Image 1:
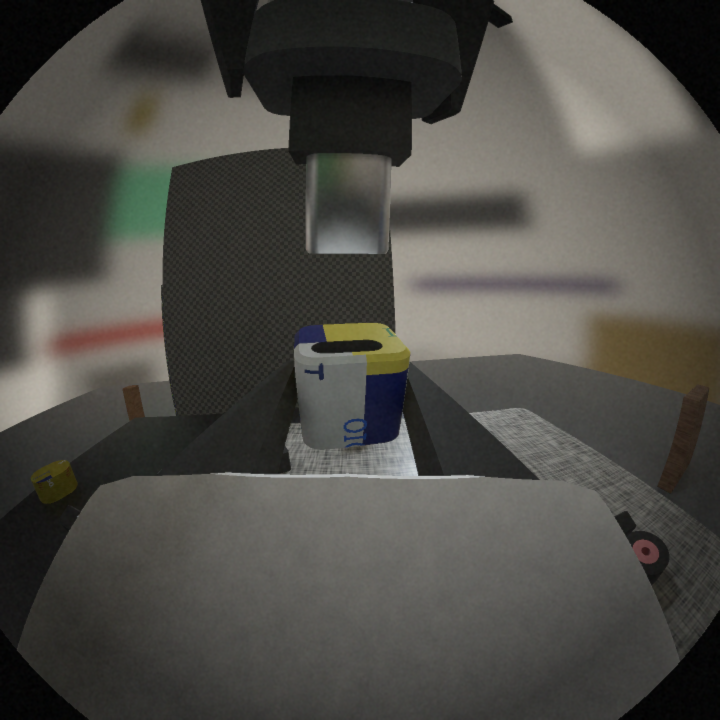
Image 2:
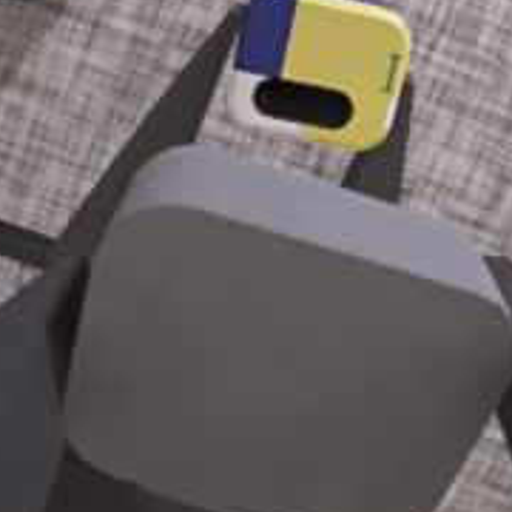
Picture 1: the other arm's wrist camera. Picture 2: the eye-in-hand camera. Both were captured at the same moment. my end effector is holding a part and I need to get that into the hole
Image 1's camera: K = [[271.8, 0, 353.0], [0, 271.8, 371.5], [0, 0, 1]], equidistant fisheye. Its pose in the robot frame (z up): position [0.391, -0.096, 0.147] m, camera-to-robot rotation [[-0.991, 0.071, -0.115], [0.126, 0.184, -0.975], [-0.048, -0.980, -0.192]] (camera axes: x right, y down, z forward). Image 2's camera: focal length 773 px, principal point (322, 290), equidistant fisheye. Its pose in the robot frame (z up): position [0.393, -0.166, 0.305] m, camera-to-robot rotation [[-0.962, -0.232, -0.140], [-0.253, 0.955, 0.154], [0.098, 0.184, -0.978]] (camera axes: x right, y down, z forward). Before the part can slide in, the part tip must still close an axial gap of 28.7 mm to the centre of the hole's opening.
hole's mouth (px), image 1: (347, 346)
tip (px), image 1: (347, 252)
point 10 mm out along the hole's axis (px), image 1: (347, 314)
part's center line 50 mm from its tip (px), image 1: (351, 73)
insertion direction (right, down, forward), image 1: [-0.02, 0.88, 0.48]
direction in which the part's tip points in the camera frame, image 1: [-0.02, 0.88, 0.48]
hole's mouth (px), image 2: (303, 103)
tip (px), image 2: (285, 187)
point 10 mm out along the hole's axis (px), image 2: (304, 116)
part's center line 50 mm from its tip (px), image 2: (285, 330)
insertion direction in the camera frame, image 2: [-0.04, -0.47, 0.88]
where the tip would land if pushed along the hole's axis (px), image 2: (285, 141)
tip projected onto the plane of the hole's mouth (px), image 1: (345, 359)

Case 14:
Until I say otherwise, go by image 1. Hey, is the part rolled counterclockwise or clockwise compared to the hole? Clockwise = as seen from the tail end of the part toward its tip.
clockwise

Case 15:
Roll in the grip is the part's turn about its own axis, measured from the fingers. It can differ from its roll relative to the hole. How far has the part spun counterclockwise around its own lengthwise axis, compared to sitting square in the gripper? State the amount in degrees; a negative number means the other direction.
-18

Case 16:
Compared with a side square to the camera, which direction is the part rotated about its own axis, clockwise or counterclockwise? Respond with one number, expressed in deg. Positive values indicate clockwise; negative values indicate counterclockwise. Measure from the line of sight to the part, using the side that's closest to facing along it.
-3

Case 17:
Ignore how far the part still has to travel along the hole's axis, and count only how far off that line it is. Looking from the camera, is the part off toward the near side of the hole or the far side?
Near side

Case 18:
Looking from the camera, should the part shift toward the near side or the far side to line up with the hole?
Far side

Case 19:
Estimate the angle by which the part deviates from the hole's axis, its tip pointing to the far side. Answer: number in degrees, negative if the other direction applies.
0
